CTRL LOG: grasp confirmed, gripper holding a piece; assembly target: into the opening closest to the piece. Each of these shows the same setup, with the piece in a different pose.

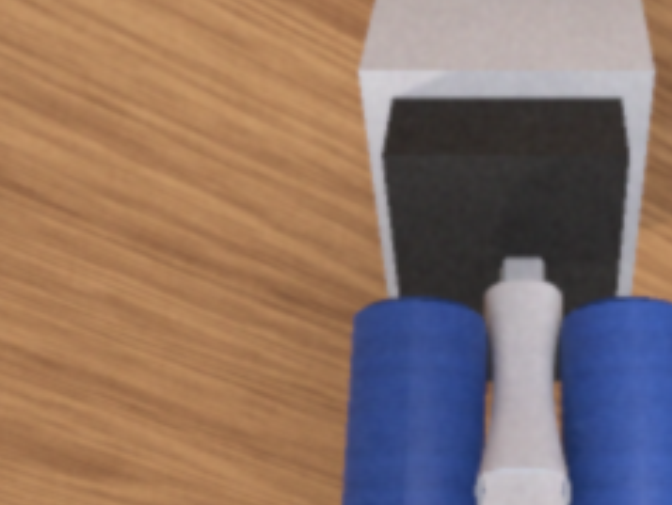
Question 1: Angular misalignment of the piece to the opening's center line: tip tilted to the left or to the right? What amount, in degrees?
0°

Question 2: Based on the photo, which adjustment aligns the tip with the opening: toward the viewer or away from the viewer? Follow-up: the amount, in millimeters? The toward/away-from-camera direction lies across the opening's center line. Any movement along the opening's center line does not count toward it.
0 mm

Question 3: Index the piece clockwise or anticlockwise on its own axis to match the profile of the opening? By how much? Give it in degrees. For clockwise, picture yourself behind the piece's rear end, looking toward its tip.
0°

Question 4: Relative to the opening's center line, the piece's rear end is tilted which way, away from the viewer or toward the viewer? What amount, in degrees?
0°

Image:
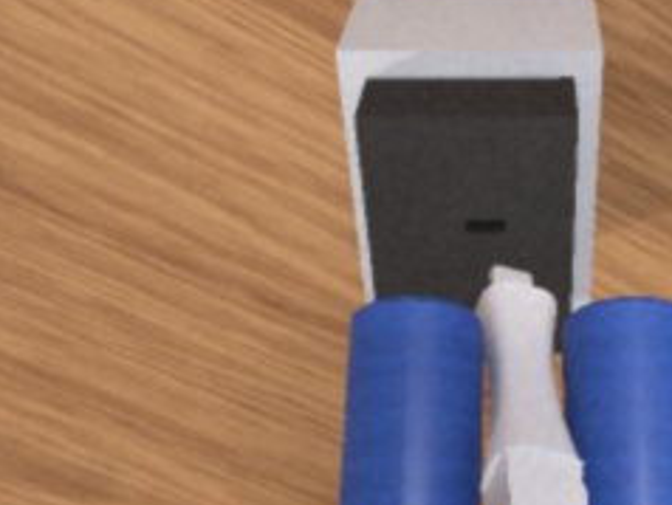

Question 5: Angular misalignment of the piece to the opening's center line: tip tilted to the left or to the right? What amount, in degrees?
4° left

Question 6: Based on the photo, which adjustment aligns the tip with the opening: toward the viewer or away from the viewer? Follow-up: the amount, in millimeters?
0 mm

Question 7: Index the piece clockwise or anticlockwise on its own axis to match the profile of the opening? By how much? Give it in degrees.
19° anticlockwise
